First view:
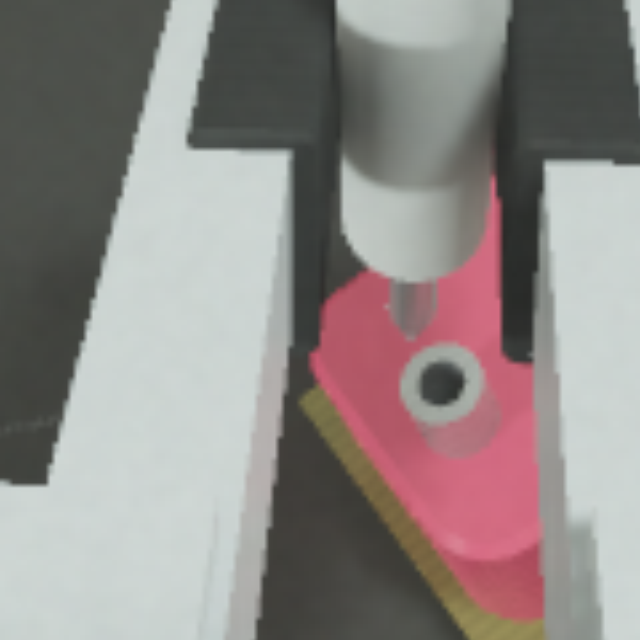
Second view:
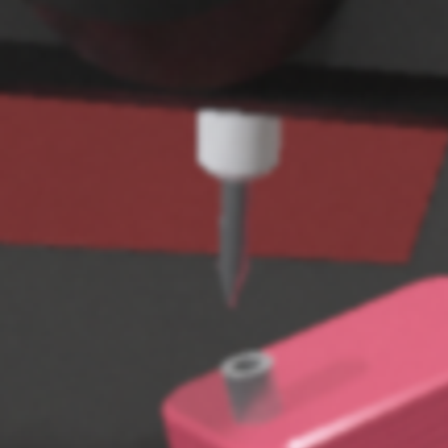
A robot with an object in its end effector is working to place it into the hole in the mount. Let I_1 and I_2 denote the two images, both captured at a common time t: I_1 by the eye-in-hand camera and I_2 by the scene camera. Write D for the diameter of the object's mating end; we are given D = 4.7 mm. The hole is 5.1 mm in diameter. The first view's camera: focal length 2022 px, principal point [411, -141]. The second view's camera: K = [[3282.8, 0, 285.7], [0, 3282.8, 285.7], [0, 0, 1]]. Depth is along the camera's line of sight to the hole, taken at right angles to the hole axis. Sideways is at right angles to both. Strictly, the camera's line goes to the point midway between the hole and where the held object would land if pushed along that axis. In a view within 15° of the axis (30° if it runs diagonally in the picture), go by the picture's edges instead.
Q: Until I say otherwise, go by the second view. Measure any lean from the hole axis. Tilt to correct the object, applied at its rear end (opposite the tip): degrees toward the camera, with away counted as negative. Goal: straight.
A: -3°

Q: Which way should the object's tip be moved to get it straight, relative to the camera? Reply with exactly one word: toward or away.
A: toward

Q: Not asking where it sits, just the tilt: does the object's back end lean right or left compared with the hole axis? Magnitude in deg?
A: Right, 14°

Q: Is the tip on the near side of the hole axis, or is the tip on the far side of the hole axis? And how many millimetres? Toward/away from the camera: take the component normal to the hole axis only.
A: Far side, 0.2 mm

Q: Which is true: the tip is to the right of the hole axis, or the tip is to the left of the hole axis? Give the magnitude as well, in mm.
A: Left, 0.7 mm
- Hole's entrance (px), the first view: [441, 383]
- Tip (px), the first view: [411, 338]
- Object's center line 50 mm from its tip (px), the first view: [419, 82]
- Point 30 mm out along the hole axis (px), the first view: [371, 253]
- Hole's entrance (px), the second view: [247, 364]
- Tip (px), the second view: [230, 306]
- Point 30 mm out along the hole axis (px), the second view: [212, 202]
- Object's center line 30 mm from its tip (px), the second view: [239, 140]
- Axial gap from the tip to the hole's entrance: 11.1 mm
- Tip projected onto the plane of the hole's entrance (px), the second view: [243, 365]
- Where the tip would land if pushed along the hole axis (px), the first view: [435, 382]
